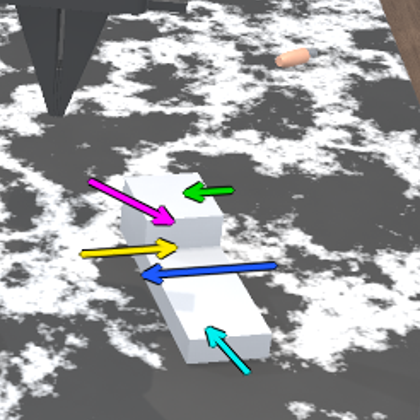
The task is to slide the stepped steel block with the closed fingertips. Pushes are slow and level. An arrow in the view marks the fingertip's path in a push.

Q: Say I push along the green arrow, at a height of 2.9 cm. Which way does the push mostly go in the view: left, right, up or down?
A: left

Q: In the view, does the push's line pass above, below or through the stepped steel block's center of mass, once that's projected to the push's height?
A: Above it

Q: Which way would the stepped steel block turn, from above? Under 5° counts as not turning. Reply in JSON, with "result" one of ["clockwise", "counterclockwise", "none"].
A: {"result": "counterclockwise"}
